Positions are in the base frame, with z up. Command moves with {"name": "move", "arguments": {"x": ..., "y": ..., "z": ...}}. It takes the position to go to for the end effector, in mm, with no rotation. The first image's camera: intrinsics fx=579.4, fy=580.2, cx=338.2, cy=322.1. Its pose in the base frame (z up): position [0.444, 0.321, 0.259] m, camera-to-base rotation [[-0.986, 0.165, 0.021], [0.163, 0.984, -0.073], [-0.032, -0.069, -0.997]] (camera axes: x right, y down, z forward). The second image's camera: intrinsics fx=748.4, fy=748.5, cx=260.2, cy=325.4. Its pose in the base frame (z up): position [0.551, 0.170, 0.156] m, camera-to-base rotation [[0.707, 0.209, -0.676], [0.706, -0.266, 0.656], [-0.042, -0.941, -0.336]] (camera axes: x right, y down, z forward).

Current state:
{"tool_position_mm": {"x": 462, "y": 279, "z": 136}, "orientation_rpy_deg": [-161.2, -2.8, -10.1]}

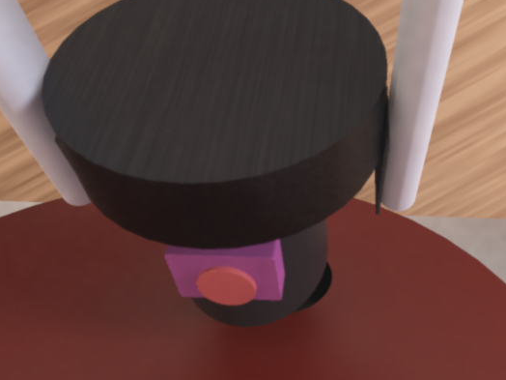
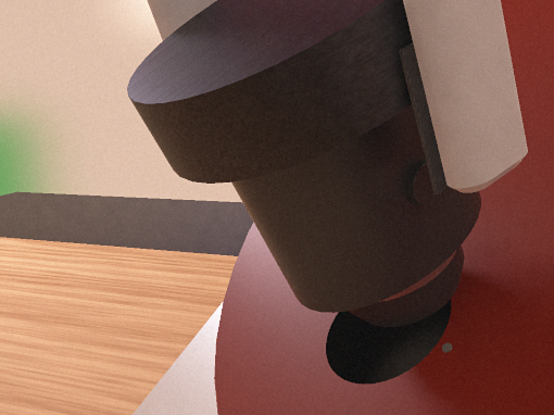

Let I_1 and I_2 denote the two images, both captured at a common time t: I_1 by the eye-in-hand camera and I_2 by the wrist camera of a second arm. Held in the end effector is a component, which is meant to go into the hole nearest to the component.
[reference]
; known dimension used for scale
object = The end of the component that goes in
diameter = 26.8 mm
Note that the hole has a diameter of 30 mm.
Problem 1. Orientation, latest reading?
[-161.2, -2.8, -10.1]

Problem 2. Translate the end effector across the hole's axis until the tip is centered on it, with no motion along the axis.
{"name": "move", "arguments": {"x": 458, "y": 274, "z": 131}}
